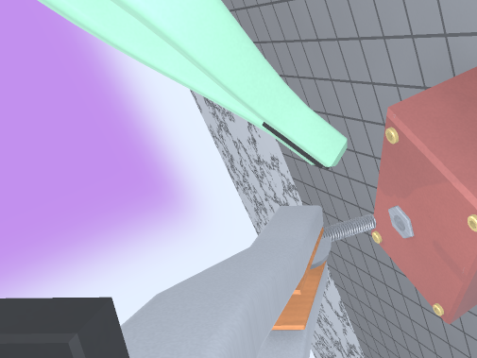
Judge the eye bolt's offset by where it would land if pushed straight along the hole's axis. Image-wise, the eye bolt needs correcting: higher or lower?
Lower
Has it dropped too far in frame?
No
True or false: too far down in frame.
False
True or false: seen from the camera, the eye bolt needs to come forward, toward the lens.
False
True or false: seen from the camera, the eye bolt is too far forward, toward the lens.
True
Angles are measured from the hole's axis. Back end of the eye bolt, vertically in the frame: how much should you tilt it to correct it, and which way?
11°, down
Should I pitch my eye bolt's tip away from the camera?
No.
